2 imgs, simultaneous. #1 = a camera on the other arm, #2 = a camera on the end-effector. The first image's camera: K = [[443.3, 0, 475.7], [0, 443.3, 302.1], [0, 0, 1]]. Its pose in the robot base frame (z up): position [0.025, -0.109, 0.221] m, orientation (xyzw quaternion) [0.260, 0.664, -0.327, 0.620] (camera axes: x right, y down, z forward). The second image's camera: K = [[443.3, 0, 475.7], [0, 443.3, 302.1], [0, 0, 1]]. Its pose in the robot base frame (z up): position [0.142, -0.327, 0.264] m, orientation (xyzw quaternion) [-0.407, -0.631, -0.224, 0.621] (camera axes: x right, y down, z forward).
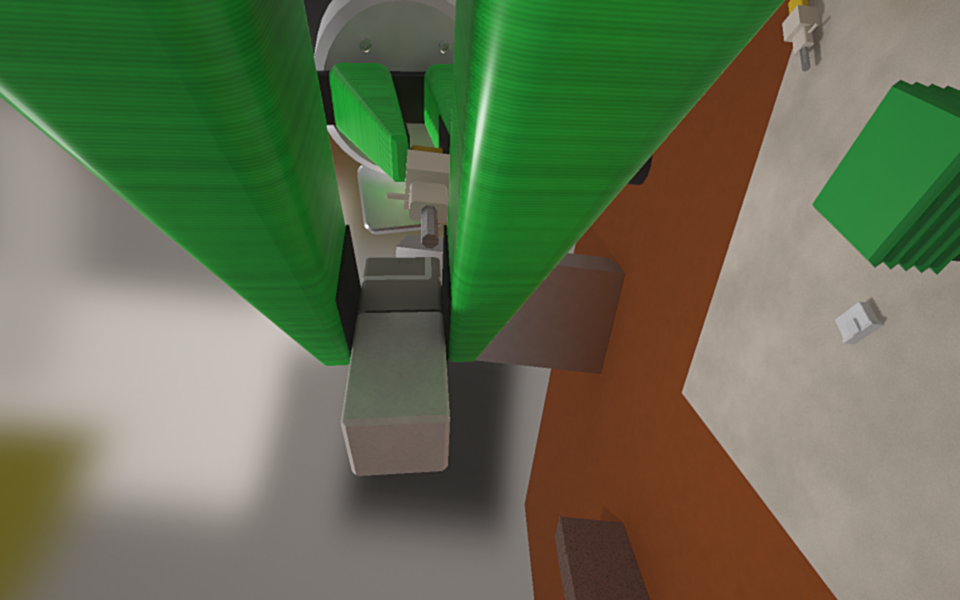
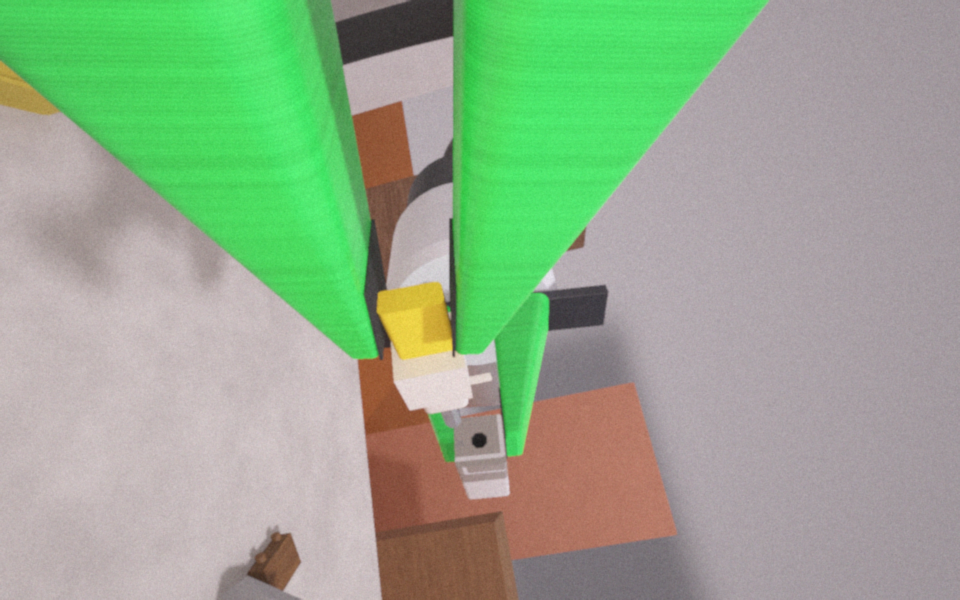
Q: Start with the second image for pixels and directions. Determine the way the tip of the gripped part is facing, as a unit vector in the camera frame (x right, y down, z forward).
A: [0.08, 0.57, 0.82]

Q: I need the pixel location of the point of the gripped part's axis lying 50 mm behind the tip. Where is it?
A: (422, 333)

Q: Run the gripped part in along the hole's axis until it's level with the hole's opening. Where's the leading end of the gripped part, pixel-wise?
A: (460, 442)

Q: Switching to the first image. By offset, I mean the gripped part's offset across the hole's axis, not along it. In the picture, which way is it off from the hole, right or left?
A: right

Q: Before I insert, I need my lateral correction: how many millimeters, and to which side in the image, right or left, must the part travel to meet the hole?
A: 6.3 mm, left

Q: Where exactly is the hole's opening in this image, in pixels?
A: (404, 286)

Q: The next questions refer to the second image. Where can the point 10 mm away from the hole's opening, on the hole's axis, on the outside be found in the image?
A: (476, 428)

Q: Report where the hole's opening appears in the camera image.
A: (479, 440)

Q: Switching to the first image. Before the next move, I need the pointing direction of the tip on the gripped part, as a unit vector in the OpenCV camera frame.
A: [0.10, 0.63, -0.77]

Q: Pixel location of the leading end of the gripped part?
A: (430, 241)

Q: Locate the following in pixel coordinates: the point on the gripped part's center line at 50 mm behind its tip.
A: (427, 166)

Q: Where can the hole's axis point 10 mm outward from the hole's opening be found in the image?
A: (405, 260)

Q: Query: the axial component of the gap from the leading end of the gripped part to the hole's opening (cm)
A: 1.88 cm

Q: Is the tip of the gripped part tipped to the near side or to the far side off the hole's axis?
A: Near side

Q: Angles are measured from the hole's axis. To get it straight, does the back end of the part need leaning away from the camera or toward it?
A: Toward the camera

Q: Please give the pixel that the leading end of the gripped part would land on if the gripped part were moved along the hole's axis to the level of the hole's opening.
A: (431, 286)

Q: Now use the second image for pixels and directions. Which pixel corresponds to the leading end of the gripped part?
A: (453, 420)

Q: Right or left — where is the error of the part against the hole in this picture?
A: Left

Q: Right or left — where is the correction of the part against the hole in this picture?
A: Right
